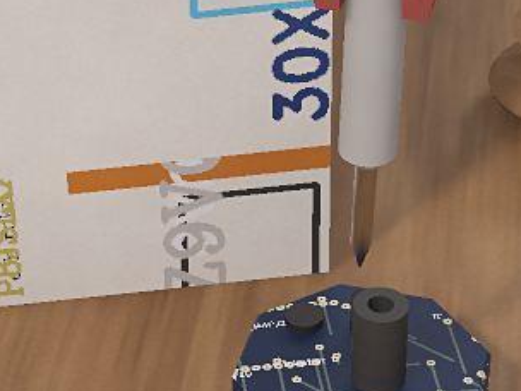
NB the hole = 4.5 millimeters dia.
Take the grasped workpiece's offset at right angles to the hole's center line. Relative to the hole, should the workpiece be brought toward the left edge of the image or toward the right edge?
It should be brought toward the right edge.
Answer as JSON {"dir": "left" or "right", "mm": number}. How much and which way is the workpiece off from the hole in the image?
{"dir": "left", "mm": 3.7}
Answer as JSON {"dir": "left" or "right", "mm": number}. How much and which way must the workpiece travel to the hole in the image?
{"dir": "right", "mm": 3.7}
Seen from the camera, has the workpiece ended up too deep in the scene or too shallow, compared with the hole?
Too deep
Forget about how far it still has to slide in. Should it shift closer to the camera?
Yes
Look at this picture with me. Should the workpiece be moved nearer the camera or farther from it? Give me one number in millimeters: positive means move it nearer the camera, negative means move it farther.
+3.8 mm
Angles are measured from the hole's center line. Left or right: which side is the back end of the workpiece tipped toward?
Right
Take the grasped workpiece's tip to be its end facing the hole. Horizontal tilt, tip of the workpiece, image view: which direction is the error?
Left
